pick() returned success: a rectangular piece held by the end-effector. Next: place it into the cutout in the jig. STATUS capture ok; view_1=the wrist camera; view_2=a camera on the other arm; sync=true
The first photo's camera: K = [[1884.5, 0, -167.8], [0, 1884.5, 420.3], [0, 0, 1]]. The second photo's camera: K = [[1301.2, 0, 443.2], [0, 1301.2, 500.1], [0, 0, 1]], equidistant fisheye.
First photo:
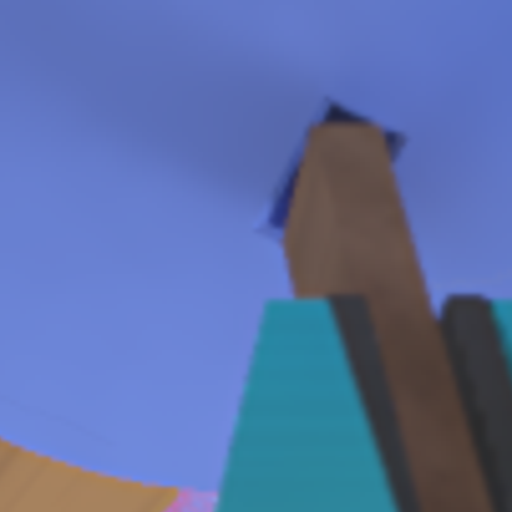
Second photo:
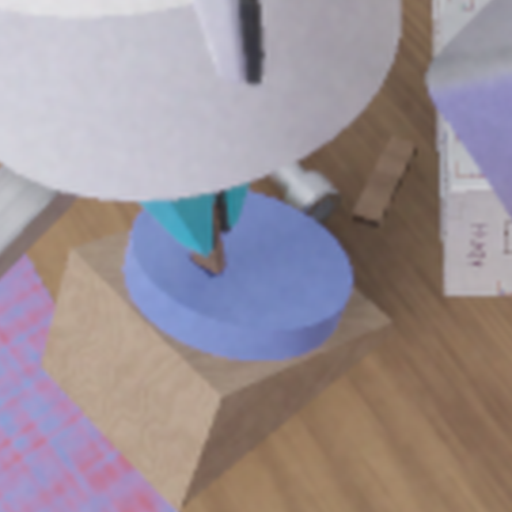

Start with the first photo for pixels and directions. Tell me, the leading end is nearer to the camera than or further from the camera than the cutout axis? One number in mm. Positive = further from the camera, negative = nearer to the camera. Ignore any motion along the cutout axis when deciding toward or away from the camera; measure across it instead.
-1

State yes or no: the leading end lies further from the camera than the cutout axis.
no
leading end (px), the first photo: [329, 184]
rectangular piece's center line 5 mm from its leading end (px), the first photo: [349, 264]
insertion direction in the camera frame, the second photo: [-0.34, 0.66, 0.68]
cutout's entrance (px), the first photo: [327, 185]
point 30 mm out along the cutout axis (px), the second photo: [240, 150]
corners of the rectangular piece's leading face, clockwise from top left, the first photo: [311, 123], [380, 123], [346, 242], [281, 242]
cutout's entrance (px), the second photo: [206, 264]

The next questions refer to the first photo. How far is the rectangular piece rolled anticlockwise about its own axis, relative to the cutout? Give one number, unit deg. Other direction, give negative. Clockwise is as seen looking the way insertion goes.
12.8

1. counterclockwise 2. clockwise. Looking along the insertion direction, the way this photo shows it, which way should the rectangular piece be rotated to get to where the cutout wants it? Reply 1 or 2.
2
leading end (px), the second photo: [209, 263]
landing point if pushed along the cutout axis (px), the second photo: [208, 267]
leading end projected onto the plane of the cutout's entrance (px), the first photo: [335, 171]
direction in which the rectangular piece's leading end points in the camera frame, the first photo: [0.00, -0.76, 0.65]

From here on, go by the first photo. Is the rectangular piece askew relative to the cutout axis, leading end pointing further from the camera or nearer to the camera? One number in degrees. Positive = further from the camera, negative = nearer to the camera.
-2.6

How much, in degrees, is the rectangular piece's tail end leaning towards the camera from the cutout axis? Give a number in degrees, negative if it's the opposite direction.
-2.6

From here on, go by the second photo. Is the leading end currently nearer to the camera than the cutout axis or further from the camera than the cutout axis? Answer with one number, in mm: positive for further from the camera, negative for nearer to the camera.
-1
